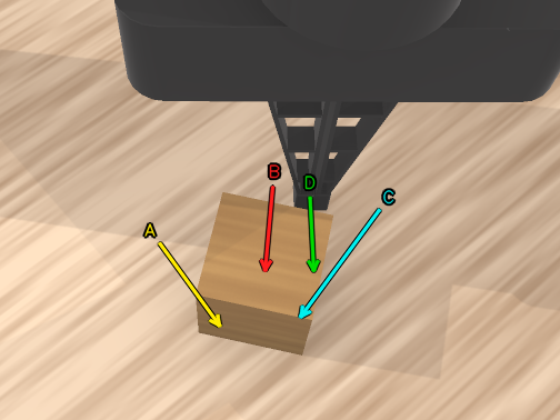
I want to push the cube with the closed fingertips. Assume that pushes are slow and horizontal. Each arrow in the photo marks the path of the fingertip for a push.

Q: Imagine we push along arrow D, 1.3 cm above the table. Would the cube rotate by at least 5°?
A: Yes.
